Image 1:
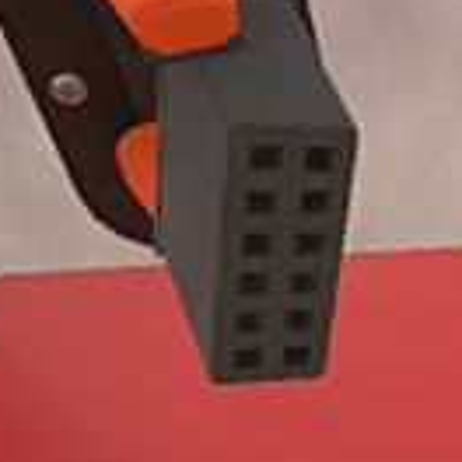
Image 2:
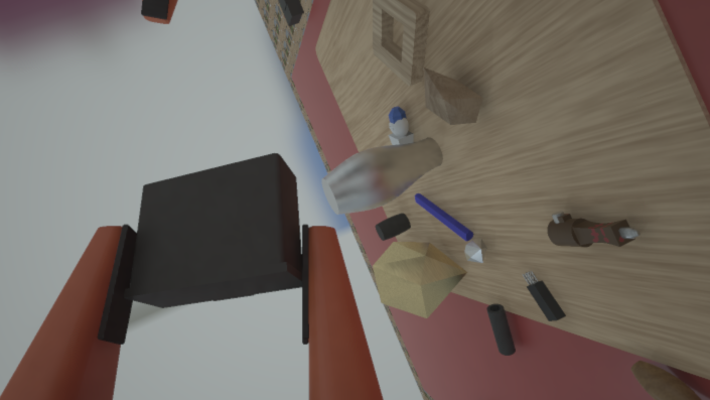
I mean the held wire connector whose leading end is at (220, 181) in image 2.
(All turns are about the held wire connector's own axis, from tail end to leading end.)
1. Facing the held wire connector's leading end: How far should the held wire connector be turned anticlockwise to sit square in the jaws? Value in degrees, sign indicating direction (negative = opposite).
18
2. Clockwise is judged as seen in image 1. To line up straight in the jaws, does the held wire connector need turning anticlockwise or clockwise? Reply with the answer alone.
anticlockwise
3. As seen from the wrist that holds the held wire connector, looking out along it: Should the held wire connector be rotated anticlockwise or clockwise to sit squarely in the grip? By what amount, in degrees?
clockwise, 18 degrees
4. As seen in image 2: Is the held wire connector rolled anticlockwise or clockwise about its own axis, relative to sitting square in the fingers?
anticlockwise
